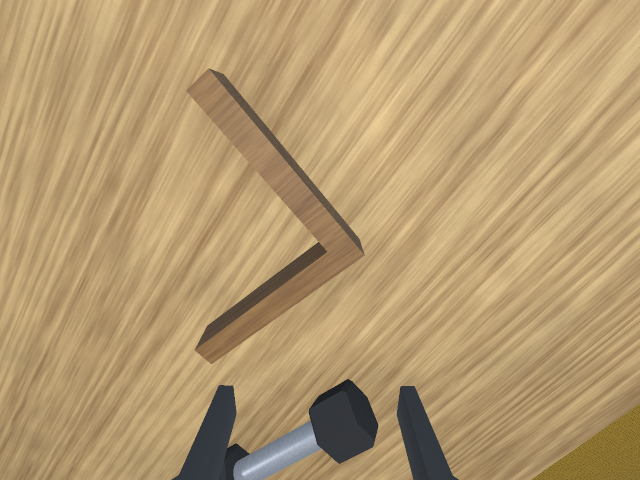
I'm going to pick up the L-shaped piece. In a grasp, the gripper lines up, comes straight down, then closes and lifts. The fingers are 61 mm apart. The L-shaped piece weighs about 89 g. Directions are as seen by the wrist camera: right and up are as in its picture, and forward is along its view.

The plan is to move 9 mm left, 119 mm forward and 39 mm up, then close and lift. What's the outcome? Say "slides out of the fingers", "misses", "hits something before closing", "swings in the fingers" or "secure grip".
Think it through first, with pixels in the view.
Open fingertips: (265, 267) and (347, 268)
Their height above the table: 13 mm
Way in: clear.
The fingers overlap it by 17 mm from their tips.
Width at the pads: 44 mm
Once gripped, the pads press on it head-on.
Weight: about 89 g
Center of mass: (276, 240), 34 mm horizontally from the middle of where it's gripped
The pads can hold that.
Answer: secure grip

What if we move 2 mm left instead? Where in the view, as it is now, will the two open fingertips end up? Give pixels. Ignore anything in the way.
(230, 400) and (393, 400)

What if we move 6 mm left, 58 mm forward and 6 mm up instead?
(251, 336) and (361, 337)

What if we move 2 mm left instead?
(229, 400) and (393, 400)

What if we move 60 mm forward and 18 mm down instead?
(263, 379) and (372, 379)
